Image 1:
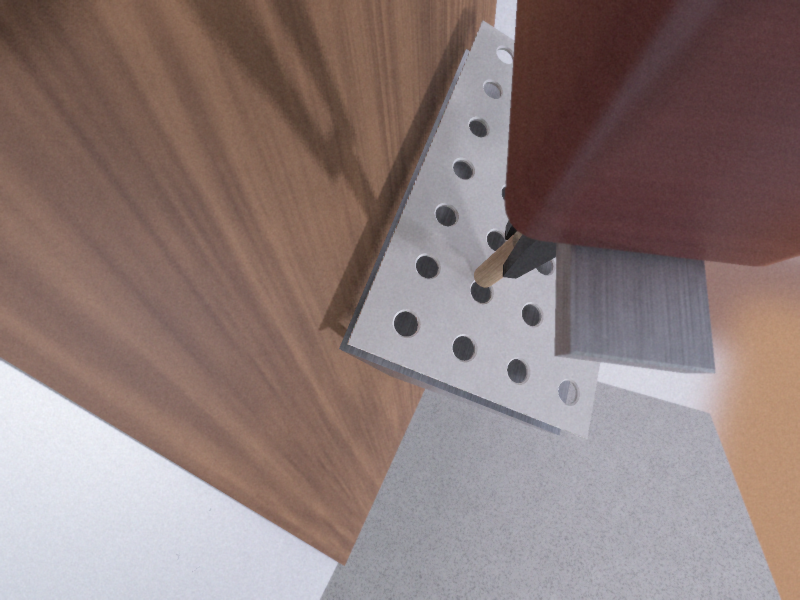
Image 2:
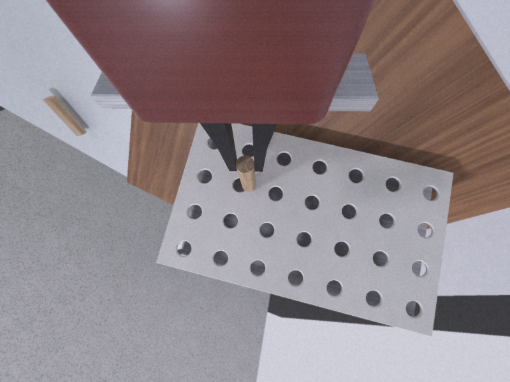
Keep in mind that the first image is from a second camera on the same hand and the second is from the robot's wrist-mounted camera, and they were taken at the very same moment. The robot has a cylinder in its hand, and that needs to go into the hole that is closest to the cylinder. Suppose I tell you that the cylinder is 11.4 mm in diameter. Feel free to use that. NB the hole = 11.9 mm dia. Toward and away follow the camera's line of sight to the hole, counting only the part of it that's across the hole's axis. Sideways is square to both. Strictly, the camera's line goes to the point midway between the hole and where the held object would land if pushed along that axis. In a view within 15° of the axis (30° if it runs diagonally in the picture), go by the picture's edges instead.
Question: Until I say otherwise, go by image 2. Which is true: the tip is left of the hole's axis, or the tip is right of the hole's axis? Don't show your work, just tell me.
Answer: right
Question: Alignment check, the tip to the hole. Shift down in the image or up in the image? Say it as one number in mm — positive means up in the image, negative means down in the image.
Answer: 0.5
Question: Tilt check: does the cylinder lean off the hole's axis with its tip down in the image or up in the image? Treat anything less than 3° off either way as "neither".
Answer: down
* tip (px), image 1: x=484, y=276
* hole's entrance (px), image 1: x=482, y=291
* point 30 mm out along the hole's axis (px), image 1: x=519, y=273
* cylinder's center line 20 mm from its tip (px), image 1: x=501, y=262
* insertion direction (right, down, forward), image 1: [-0.25, 0.19, 0.95]
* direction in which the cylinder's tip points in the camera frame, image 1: [-0.11, 0.20, 0.97]
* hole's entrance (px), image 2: x=239, y=184
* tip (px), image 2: x=249, y=185
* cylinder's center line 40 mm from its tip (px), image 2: x=245, y=164
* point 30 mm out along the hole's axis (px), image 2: x=235, y=176
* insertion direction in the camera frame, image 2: [0.02, 0.12, 0.99]
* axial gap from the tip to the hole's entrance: 1.0 mm
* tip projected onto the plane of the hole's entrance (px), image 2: x=249, y=185
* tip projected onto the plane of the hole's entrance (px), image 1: x=483, y=277
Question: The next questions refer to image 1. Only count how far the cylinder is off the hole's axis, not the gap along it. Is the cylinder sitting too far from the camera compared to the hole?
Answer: Yes
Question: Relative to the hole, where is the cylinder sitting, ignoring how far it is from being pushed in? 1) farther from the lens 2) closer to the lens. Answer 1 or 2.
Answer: 1
